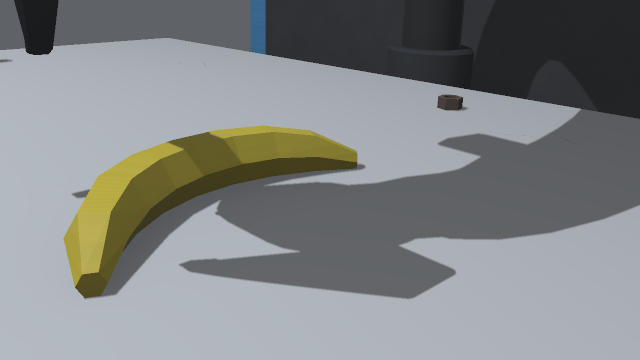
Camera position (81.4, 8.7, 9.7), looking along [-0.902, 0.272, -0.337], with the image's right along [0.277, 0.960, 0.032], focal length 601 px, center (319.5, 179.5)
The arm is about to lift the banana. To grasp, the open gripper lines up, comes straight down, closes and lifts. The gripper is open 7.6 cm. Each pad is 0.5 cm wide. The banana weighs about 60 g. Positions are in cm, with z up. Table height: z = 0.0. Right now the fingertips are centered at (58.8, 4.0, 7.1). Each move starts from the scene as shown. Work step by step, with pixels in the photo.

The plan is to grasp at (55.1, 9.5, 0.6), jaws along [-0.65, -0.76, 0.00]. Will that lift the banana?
Open fingertips: (102, 162) and (240, 189)
Their height above the table: 0.6 cm
Way in: clear.
The fingers overlap it by 1.7 cm from their tips.
Width at the pads: 2.6 cm
Once gripped, the pads press on it about 5° from head-on.
Weight: about 60 g
Center of mass: (201, 174), 1.0 cm horizontally from the middle of where it's gripped
The pads can hold that.
Answer: Yes

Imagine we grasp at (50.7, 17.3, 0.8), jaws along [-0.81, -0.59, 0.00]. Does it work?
Open fingertips: (258, 124) and (367, 151)
Their height above the table: 0.8 cm
Way in: clear.
Between the pads: nothing. They close 0.1 cm to the side of it.
Answer: No.

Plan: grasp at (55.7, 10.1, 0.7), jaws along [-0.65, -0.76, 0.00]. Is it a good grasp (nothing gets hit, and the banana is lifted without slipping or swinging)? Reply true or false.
Open fingertips: (114, 163) and (256, 192)
Their height above the table: 0.7 cm
Way in: clear.
The fingers overlap it by 1.6 cm from their tips.
Width at the pads: 2.7 cm
Once gripped, the pads press on it about 10° from head-on.
Weight: about 60 g
Center of mass: (201, 174), 1.0 cm horizontally from the middle of where it's gripped
The pads can hold that.
Answer: true

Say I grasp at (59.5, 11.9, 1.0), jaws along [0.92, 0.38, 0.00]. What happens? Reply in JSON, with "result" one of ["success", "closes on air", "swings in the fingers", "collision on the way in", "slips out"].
Open fingertips: (190, 173) and (293, 233)
Their height above the table: 1.0 cm
Way in: a finger hits the banana at (184, 143).
Answer: {"result": "collision on the way in"}

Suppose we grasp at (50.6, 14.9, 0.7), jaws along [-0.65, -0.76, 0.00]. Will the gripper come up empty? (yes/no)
Open fingertips: (206, 130) and (329, 150)
Their height above the table: 0.7 cm
Way in: a finger hits the banana at (329, 139).
Answer: yes
